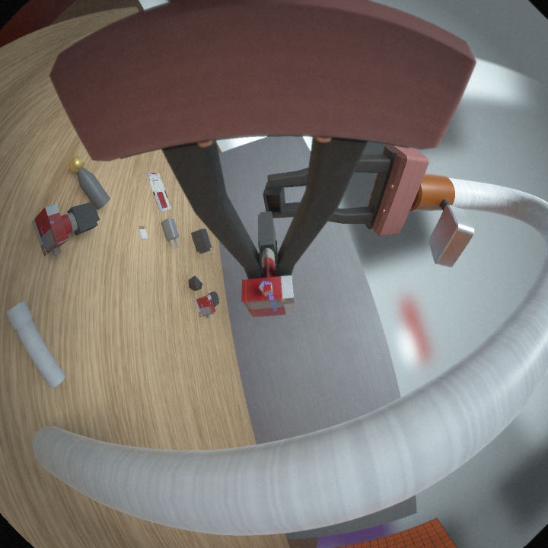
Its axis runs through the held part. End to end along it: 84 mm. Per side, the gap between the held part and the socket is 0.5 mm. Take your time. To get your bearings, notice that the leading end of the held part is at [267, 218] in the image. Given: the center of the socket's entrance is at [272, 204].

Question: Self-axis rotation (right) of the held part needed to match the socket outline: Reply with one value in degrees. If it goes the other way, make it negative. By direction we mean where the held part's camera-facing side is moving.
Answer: -1

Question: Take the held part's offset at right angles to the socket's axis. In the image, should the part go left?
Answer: No

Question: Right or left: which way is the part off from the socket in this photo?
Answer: It's off to the left.

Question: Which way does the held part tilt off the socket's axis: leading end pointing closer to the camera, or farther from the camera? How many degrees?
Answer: closer, 7 deg

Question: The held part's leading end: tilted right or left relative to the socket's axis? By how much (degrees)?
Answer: left, 14 deg

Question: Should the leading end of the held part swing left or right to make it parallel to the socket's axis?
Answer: right

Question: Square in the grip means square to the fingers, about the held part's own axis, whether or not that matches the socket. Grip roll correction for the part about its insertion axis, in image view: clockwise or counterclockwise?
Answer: clockwise

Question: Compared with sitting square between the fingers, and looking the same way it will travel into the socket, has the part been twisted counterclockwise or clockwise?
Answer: counterclockwise
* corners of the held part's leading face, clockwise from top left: [260, 212], [271, 211], [273, 223], [263, 224]
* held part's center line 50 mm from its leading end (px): [269, 267]
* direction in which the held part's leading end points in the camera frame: [-0.06, -0.89, 0.44]
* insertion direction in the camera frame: [0.15, -0.80, 0.58]
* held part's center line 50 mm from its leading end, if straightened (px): [255, 261]
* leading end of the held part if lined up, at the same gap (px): [269, 218]
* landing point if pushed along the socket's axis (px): [271, 204]
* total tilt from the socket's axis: 15 deg
